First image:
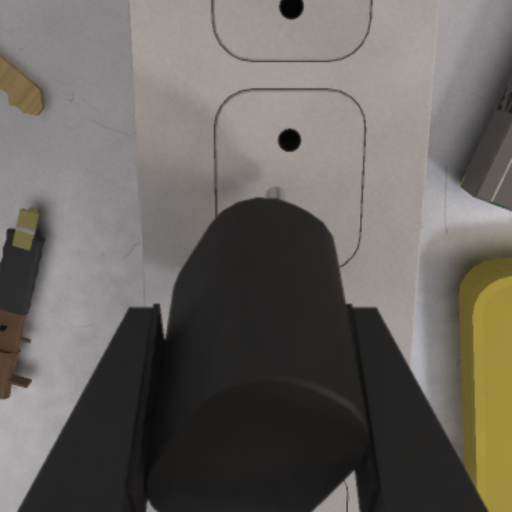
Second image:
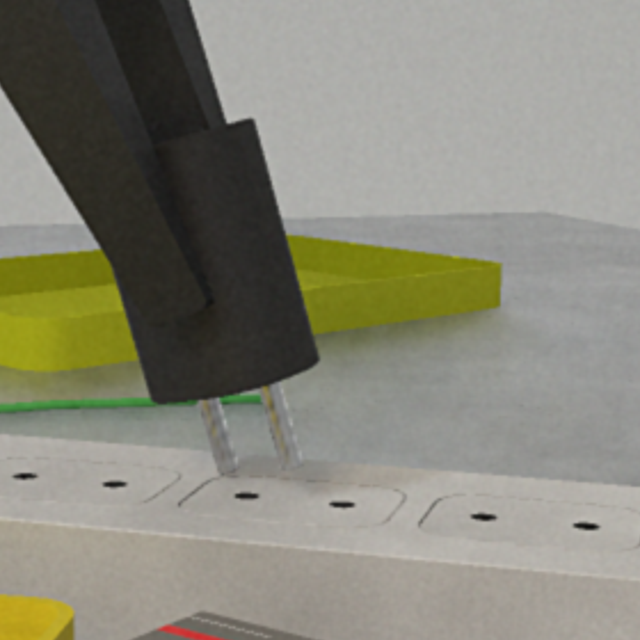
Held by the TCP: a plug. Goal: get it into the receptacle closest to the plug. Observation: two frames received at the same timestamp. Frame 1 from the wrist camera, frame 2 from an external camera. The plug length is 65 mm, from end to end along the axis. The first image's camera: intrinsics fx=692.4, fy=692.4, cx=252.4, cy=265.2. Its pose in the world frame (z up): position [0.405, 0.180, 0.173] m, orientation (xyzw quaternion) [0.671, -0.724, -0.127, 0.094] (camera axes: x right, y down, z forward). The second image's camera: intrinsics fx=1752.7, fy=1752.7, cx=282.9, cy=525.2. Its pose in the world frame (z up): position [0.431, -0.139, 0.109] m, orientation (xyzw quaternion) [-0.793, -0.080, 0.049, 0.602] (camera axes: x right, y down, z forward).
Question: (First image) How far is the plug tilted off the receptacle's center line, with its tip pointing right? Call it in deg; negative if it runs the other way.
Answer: -2

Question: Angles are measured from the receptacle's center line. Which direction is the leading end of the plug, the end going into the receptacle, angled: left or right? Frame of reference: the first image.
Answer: left

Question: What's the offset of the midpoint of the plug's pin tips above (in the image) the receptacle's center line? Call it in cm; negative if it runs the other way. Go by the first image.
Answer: -0.9

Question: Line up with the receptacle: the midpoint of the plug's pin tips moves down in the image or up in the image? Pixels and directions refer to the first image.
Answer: Up

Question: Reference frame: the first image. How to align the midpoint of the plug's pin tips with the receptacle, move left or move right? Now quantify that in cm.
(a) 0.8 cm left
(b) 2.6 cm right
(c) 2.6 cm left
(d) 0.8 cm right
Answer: d

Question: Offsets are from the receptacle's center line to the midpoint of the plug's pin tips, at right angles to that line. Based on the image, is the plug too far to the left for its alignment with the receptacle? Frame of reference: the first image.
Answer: Yes

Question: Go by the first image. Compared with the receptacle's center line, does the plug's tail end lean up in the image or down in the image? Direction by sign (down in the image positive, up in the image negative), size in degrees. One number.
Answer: +17

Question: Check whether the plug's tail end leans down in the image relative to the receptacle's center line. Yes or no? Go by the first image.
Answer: Yes

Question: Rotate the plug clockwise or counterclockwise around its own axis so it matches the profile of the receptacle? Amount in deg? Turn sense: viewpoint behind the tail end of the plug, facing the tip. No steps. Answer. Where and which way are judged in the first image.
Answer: 30° counterclockwise

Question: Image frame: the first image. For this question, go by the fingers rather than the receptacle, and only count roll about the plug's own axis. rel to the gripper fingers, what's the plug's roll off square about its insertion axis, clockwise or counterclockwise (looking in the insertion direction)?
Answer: clockwise

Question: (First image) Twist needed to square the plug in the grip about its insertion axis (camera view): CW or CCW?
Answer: CCW
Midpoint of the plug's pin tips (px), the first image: x=253, y=227
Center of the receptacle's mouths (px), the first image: x=288, y=183
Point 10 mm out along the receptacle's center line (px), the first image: x=289, y=193
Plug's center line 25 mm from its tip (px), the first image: x=253, y=296
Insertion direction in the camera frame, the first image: [0.03, -0.31, 0.95]
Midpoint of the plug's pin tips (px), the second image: x=260, y=470
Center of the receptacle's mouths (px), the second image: x=294, y=500
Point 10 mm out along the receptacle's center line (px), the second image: x=295, y=449
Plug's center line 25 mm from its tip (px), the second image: x=225, y=347
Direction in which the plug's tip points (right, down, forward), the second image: [0.27, 0.94, 0.22]
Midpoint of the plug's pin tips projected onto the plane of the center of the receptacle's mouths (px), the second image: x=260, y=486
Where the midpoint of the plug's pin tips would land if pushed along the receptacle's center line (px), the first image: x=253, y=223

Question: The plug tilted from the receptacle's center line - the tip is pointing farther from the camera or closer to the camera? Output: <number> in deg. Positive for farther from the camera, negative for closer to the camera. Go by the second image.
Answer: -3

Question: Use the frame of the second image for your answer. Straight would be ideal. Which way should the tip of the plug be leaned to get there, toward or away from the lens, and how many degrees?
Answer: Away from the lens, 3°

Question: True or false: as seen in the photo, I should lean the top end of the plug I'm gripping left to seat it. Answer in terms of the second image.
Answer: False

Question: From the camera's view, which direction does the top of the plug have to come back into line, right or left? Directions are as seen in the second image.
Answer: Right

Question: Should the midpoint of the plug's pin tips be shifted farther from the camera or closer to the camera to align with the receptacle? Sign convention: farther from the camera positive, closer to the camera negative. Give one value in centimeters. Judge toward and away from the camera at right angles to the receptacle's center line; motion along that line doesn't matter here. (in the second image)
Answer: -1.0

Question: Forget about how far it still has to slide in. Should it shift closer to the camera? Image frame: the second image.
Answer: Yes
